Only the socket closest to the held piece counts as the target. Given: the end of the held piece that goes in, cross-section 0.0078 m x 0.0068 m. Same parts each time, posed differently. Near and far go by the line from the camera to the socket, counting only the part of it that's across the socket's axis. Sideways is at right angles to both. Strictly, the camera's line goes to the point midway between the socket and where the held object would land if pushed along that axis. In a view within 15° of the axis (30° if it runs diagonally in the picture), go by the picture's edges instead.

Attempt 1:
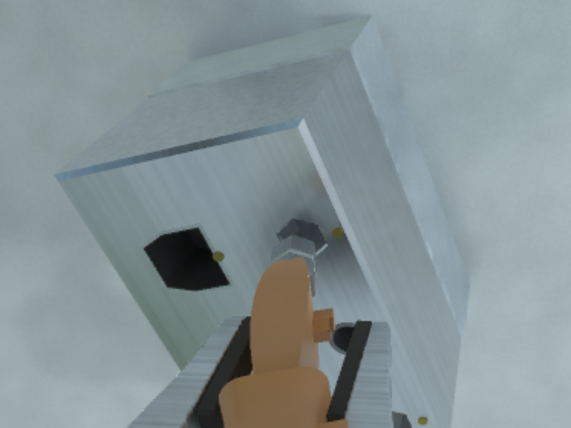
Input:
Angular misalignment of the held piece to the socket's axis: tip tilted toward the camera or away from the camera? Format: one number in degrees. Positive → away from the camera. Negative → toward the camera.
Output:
+9.9
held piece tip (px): [294, 252]
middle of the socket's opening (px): [301, 239]

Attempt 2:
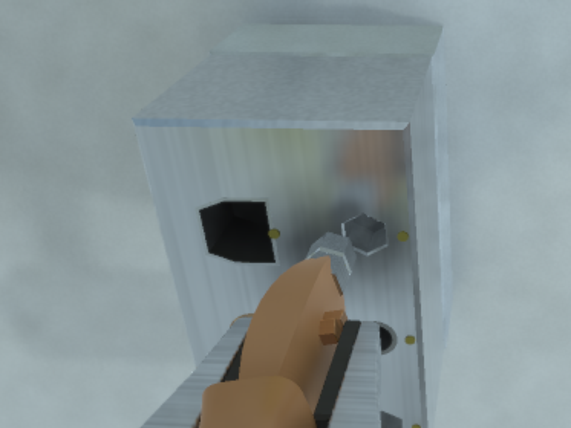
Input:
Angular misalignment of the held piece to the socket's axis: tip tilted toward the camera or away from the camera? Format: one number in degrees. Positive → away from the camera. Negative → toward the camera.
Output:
0.0
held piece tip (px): [334, 249]
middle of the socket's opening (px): [364, 234]

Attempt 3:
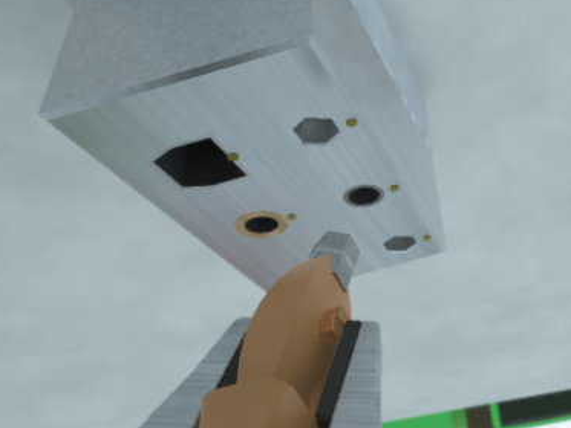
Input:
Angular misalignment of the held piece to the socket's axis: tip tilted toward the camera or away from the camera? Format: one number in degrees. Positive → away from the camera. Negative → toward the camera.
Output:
+21.9
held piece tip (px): [338, 247]
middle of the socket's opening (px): [316, 132]

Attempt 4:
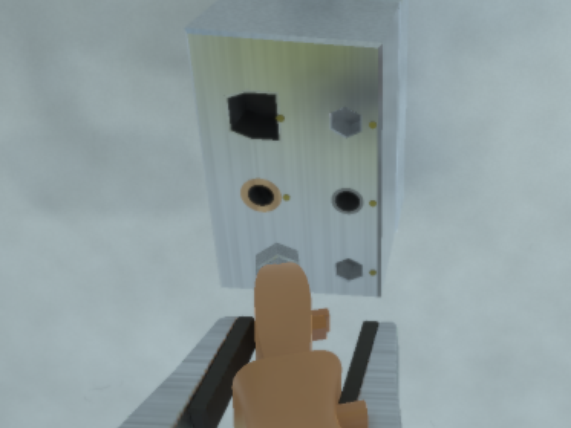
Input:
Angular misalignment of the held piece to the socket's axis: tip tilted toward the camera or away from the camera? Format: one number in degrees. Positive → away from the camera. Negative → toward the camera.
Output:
+16.8
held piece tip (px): [276, 261]
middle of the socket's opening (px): [345, 122]

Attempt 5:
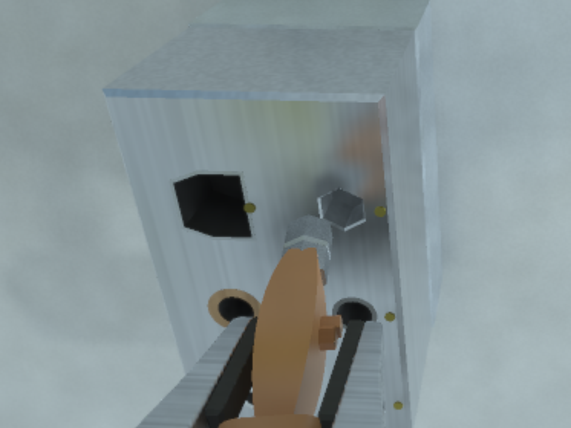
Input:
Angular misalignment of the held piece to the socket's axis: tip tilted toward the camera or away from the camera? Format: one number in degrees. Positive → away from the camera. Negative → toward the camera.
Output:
-9.5
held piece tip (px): [310, 229]
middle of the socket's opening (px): [341, 209]
